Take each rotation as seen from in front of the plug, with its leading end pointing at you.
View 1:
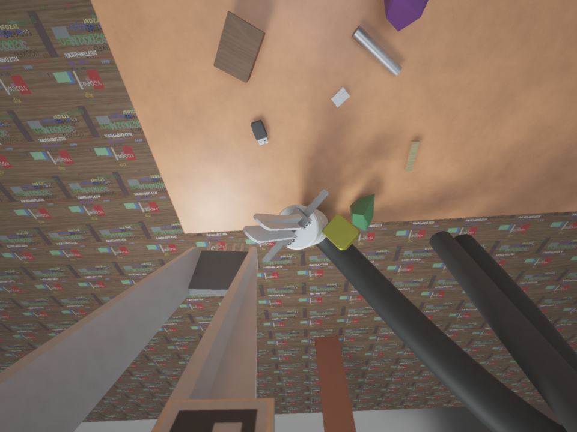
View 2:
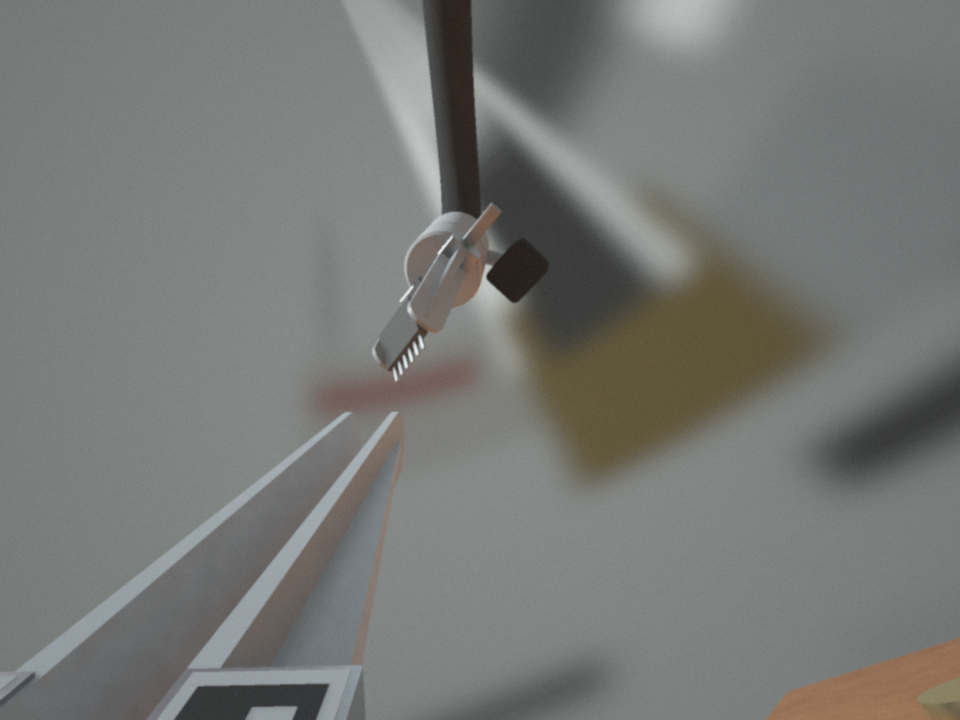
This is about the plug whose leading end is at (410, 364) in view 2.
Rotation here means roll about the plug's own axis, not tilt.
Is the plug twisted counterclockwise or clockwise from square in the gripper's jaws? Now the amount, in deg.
3° counterclockwise
